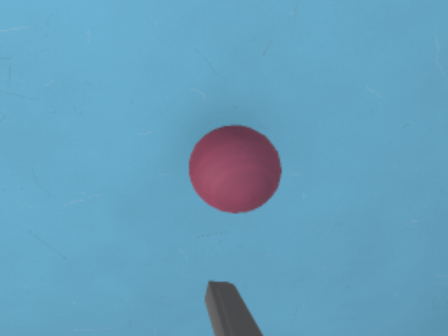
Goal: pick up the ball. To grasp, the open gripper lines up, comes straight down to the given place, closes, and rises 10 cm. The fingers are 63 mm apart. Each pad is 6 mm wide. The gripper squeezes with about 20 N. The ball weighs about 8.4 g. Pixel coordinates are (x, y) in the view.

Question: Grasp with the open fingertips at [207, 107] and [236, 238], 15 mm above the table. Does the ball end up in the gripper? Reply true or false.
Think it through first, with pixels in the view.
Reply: Way in: clear.
The fingers overlap it by 15 mm from their tips.
Width at the pads: 29 mm
Once gripped, the pads press on it about 10° from head-on.
Weight: about 8.4 g
Center of mass: [234, 168], 4 mm horizontally from the middle of where it's gripped
The pads can hold that.
Answer: true
